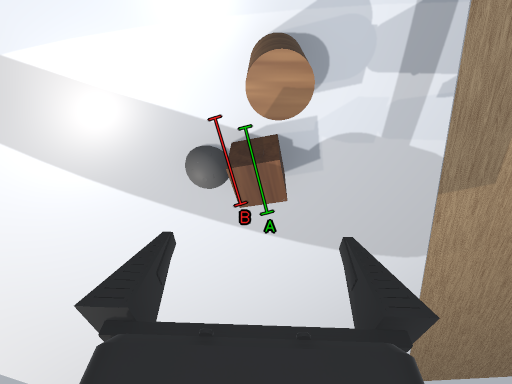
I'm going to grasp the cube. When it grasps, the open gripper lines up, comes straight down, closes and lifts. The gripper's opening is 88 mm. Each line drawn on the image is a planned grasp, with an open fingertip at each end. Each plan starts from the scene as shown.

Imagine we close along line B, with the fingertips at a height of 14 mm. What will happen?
It's held firmly, and lifts cleanly.

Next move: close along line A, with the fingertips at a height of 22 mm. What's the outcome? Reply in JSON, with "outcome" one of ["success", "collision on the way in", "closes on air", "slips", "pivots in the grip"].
{"outcome": "success"}

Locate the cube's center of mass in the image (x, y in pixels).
(258, 170)
